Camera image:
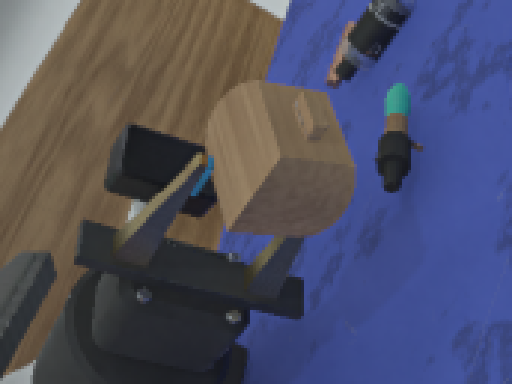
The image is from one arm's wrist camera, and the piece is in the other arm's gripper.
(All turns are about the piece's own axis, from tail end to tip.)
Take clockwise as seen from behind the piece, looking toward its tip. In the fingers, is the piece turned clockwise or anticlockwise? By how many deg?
Clockwise, 14 degrees

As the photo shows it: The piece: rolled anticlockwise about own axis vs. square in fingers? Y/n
Yes

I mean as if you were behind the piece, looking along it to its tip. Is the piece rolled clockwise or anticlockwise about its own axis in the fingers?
Clockwise

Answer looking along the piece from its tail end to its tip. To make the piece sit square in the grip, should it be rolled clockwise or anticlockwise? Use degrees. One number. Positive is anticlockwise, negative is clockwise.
14
